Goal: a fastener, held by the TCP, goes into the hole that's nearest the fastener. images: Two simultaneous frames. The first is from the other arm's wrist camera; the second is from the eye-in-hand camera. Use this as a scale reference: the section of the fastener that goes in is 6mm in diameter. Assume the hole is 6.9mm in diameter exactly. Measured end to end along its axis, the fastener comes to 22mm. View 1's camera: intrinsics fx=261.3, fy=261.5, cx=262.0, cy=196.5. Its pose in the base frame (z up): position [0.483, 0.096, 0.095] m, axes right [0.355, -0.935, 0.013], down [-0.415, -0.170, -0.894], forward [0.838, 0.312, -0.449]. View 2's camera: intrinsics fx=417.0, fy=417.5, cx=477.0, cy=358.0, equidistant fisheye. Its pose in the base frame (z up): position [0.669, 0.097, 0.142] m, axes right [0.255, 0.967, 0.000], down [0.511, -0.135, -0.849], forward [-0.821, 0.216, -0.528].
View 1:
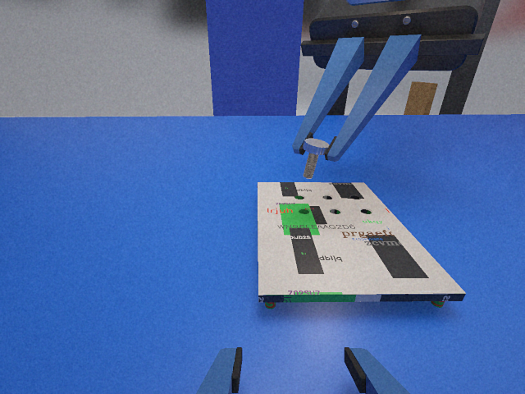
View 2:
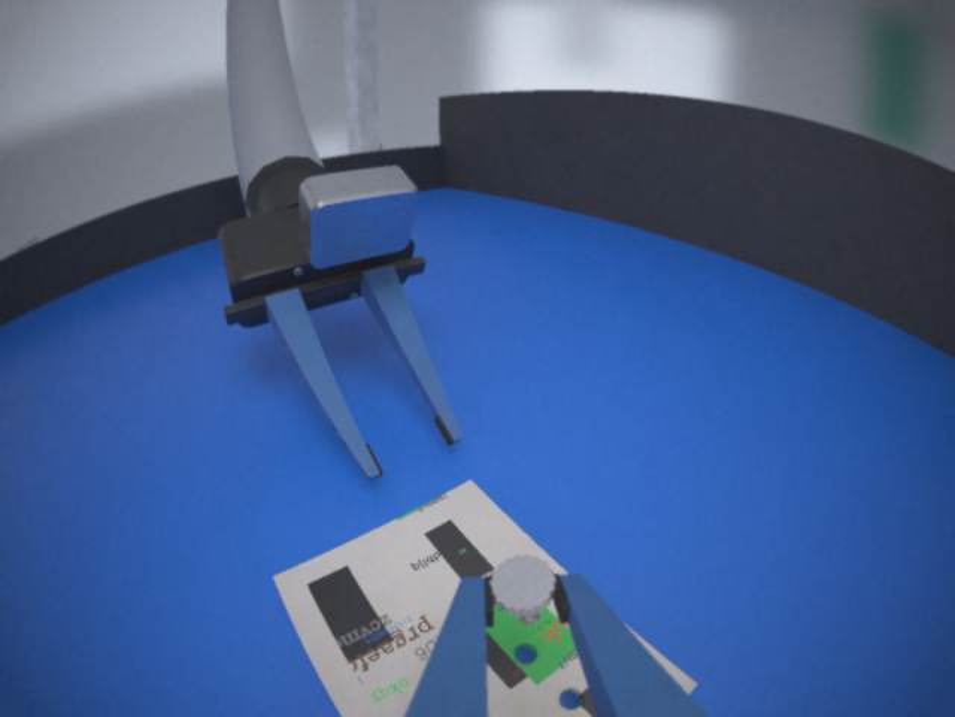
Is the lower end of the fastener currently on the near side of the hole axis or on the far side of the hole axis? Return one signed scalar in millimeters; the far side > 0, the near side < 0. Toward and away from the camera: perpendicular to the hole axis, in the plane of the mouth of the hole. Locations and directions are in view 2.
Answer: 2
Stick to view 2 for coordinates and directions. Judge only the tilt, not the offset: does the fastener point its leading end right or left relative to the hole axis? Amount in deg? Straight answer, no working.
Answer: 9° right
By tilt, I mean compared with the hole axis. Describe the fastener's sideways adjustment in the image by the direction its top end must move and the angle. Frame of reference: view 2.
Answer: Right, 9°
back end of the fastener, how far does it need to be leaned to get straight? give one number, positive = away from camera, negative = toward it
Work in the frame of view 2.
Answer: +4°
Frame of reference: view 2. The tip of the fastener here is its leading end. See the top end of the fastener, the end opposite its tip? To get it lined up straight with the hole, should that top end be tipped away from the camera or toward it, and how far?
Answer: Away from the camera, 4 degrees.
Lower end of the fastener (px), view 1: x=307, y=176
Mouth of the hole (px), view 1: x=304, y=210
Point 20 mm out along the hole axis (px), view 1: x=306, y=183
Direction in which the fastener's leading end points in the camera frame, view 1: [-0.15, 0.84, 0.52]
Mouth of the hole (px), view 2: x=526, y=653
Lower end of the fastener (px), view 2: x=529, y=615
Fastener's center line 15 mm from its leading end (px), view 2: x=524, y=593
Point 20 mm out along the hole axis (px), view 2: x=533, y=631
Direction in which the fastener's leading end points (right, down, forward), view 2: [0.17, 0.83, 0.53]
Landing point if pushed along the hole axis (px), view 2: x=521, y=645
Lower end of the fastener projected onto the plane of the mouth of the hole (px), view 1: x=304, y=213
